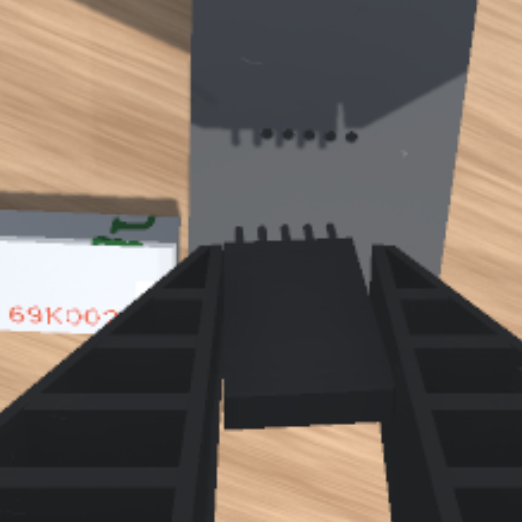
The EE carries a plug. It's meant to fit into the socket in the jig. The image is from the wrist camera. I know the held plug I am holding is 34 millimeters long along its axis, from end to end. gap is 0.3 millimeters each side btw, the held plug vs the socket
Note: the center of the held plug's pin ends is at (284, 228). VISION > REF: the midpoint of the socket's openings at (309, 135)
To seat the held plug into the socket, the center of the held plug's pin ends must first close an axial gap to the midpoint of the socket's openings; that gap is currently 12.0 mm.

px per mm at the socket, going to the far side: 5.2
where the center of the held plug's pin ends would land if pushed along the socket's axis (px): (283, 178)
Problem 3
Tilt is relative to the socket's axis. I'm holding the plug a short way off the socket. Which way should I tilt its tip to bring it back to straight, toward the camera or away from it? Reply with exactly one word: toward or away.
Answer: toward
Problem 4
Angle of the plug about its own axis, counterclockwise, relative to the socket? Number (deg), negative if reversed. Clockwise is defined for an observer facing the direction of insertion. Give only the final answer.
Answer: +2
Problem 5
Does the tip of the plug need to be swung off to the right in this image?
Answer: Yes.
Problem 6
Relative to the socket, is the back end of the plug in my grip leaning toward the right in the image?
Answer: Yes
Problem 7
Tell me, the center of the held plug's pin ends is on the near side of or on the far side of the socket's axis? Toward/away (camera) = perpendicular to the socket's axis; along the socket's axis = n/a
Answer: far side
